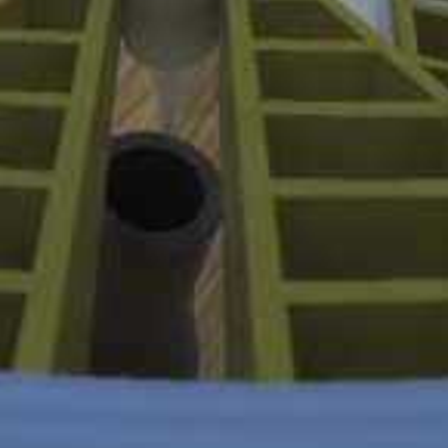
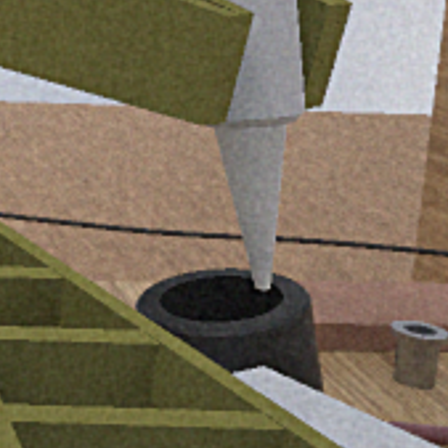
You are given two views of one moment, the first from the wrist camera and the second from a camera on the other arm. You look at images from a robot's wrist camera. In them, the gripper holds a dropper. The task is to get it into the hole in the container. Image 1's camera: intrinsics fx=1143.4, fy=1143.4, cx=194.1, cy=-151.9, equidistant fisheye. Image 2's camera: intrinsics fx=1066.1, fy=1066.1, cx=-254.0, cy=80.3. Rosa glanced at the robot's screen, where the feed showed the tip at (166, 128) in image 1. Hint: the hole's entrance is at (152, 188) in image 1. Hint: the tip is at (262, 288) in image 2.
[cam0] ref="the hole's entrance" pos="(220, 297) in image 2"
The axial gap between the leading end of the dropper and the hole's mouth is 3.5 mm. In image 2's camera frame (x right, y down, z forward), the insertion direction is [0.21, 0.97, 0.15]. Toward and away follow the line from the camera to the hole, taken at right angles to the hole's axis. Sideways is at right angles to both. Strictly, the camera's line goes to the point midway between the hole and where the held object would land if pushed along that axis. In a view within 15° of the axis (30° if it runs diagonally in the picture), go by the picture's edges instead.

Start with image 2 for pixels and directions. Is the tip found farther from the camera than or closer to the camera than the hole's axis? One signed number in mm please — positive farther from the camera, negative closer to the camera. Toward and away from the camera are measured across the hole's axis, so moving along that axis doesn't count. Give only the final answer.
-6.0
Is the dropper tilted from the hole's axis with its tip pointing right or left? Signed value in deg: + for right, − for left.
-4
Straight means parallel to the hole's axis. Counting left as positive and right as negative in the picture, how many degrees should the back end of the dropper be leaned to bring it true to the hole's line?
4°
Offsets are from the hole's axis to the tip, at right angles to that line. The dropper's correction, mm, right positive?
-4.7 mm
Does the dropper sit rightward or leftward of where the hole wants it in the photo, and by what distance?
Rightward, 4.7 mm
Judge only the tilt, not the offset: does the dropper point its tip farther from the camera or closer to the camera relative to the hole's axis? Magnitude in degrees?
closer, 9 degrees
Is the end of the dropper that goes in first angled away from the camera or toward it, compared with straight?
toward
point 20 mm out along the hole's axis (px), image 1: (180, 92)
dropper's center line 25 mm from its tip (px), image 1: (170, 5)
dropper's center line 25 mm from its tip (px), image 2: (245, 66)
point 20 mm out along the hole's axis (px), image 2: (195, 137)
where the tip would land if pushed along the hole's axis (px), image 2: (267, 316)
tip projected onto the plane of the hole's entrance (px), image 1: (162, 143)
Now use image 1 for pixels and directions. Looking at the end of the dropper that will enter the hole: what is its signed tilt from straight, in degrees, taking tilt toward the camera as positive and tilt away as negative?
-5°
